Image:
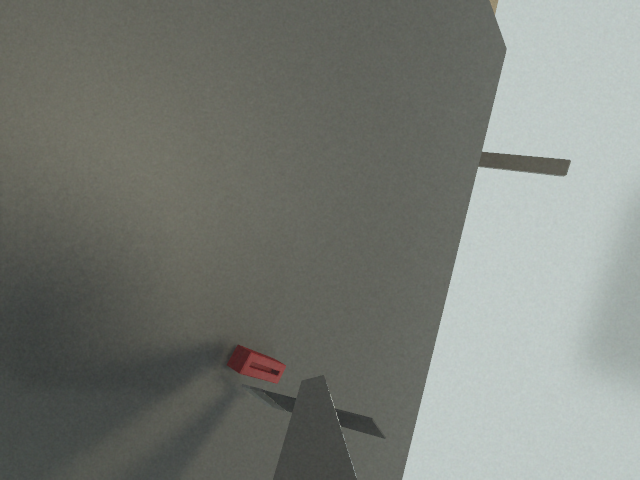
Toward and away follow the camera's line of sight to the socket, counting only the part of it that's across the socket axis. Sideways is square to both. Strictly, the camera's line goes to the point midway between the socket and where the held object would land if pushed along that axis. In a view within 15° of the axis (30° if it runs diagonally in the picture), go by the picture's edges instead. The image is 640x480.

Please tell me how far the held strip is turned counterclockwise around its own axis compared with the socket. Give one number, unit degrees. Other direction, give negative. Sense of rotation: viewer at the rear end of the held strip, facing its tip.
-14

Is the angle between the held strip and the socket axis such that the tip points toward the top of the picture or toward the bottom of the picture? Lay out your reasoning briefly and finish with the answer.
Tip at (254, 395)
50 mm back along its center line: (375, 428)
If it were straight, that would be at (364, 471)
The difference has a component of 42.9 px toward the top of the picture
At about 3.37 px/mm, that's 42.9 / 3.37 = 12.7 mm
Its rear end leans asin(12.7 / 50) = 15° that way, so its tip points toward the bottom of the picture
So: Down

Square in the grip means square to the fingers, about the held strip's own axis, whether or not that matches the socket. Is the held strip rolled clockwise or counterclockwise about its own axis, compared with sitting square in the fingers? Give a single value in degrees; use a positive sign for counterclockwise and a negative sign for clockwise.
+18

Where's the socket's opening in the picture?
(265, 369)

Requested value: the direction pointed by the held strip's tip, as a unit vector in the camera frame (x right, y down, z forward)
[-0.89, -0.01, 0.45]

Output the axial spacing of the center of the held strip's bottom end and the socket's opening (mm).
1.1 mm

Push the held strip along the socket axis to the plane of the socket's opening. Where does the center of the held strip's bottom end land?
(252, 394)
